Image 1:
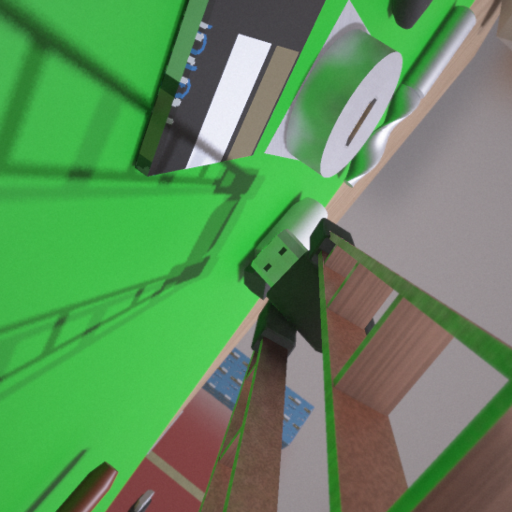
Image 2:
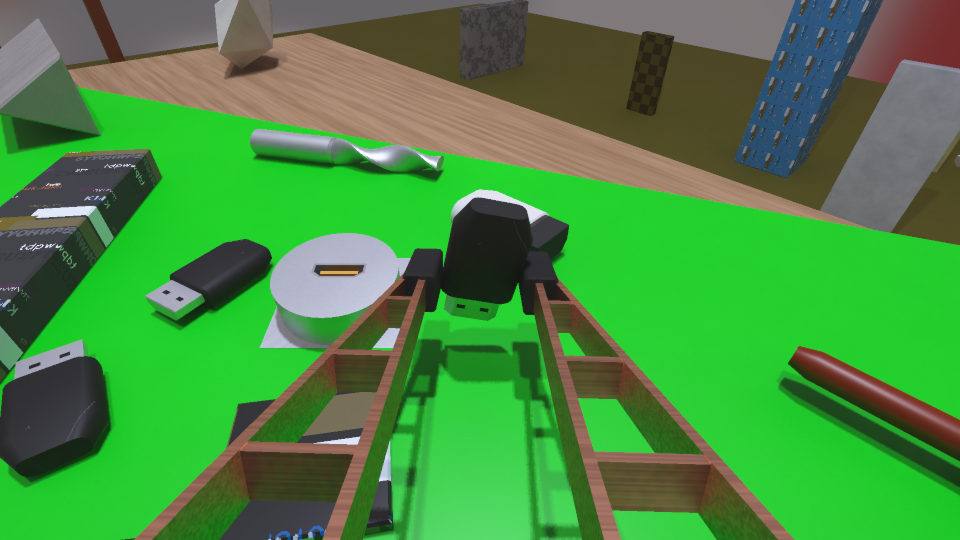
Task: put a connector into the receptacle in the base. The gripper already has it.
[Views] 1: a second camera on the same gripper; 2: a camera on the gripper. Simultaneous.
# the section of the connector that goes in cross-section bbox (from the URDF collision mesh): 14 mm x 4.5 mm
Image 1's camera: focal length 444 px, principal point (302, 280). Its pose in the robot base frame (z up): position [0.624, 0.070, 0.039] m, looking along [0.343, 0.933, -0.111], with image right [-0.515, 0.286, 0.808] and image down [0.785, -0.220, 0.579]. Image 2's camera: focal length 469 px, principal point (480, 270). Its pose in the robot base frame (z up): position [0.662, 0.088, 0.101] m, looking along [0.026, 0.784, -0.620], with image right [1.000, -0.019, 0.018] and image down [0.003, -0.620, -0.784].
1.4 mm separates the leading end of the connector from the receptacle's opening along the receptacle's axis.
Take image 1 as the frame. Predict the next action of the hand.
Tilt the connector's back end 10.4° up in the image, pivoting on its tip. Turn it 2.2° counterclockwise, as seen from its back end. Move the connector 41 mm up in the image and 12 mm farther from the camera. Then guide it straight in.
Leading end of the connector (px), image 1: (267, 247)
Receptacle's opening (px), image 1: (360, 122)
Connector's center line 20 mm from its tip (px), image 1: (318, 301)
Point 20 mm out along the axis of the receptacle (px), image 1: (420, 161)
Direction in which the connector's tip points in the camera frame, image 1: [-0.67, -0.73, 0.12]
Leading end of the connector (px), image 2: (469, 312)
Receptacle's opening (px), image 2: (338, 270)
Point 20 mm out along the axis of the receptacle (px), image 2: (324, 215)
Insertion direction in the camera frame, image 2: [-0.02, 0.74, 0.67]
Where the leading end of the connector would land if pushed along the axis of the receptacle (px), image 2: (469, 315)
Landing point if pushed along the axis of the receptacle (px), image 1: (263, 244)
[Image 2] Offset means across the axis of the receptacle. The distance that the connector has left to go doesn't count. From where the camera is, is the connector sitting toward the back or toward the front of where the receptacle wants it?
front
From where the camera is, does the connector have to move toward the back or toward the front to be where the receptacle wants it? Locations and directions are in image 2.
back
